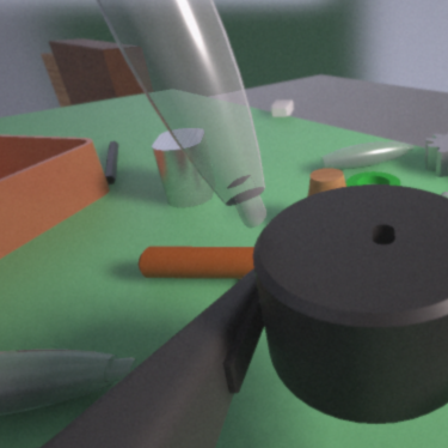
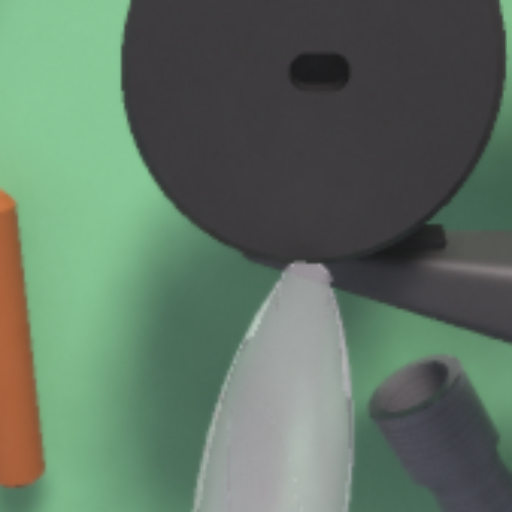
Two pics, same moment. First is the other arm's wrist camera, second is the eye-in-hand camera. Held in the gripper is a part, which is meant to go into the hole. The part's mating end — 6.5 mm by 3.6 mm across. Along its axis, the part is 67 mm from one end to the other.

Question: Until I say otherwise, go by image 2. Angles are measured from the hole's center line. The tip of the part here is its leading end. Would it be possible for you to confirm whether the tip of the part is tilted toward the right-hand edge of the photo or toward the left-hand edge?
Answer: It is tilted toward the right-hand edge.
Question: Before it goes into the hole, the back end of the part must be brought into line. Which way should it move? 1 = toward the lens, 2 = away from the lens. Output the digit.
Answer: 1
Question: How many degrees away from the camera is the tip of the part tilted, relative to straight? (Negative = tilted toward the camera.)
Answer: -16°
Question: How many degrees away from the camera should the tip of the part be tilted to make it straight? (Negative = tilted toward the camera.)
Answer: 16°
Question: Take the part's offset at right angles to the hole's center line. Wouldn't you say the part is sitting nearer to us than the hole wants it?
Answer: No
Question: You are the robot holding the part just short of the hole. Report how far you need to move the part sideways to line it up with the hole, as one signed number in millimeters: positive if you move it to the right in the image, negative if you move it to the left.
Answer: +2.0 mm
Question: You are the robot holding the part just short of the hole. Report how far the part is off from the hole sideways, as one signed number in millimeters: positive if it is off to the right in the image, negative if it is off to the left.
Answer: -2.0 mm
